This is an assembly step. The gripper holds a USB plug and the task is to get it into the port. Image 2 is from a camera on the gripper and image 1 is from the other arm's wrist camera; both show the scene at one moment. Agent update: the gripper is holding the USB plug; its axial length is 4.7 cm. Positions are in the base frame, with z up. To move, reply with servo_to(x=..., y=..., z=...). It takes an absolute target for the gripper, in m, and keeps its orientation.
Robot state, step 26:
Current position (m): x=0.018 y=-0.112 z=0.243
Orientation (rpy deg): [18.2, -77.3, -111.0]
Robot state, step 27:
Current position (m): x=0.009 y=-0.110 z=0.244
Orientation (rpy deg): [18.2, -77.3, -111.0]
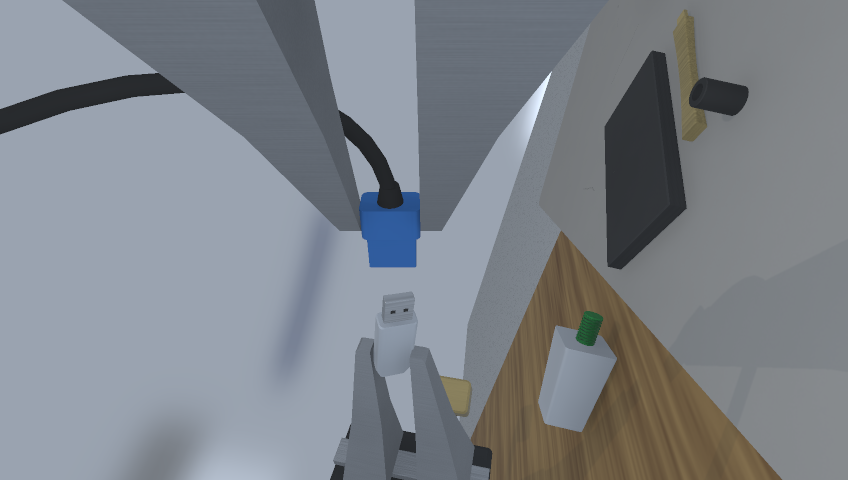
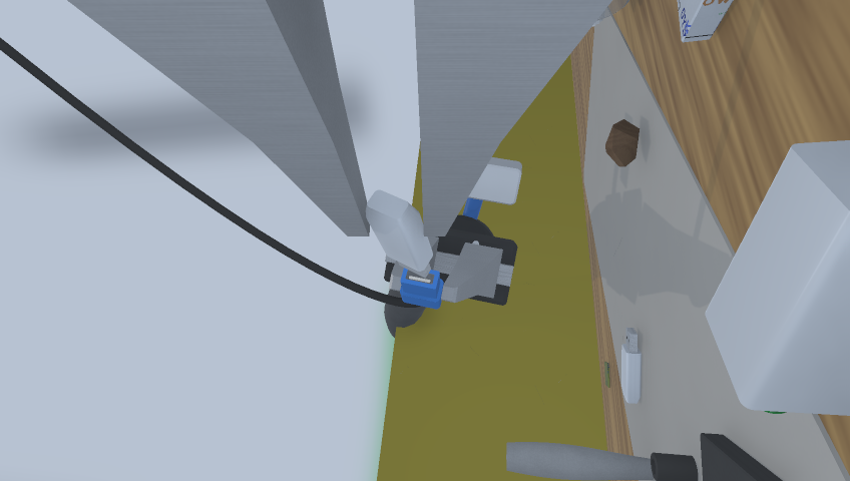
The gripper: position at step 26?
x=0.018 y=-0.112 z=0.243
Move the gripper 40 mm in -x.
servo_to(x=-0.031, y=-0.110, z=0.244)
